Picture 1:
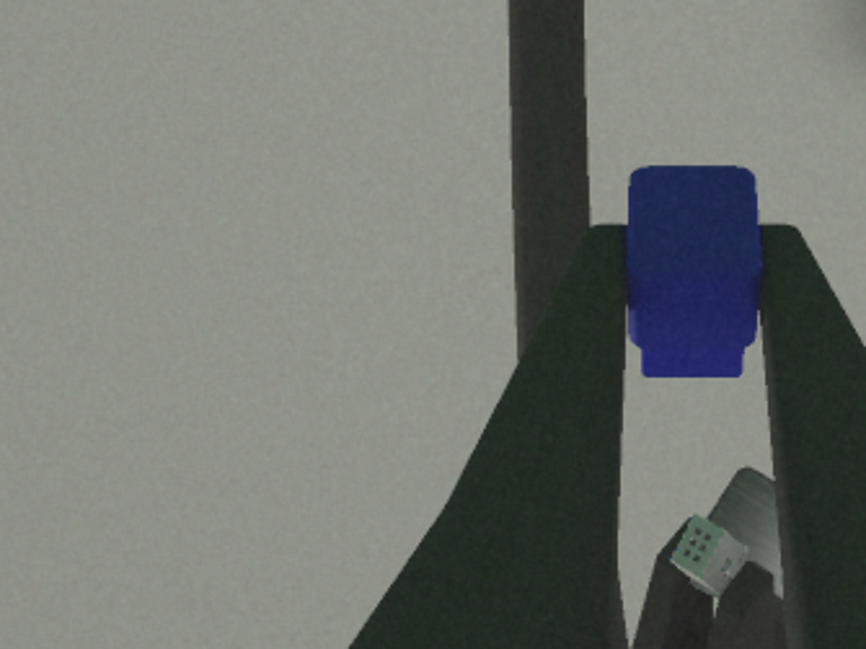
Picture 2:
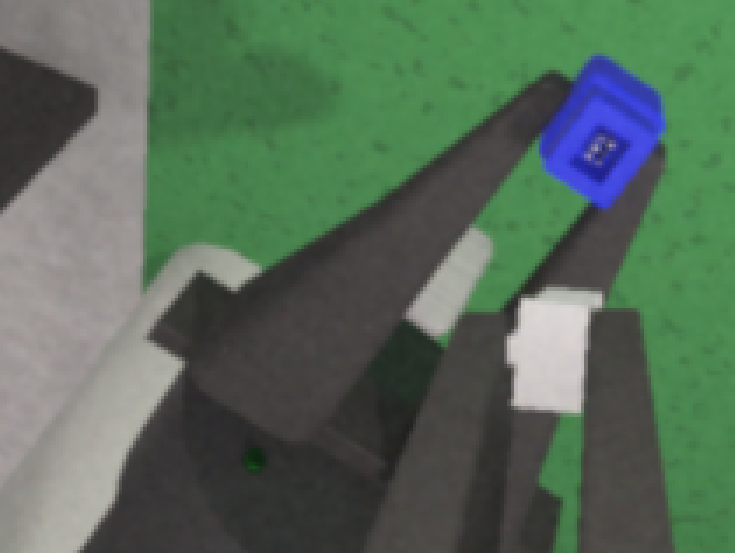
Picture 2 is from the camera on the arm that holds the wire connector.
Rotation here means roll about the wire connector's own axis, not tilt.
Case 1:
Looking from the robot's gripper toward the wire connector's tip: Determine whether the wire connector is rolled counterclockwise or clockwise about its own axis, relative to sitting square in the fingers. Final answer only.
clockwise
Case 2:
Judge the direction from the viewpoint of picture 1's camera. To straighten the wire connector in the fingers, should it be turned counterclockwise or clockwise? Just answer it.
clockwise
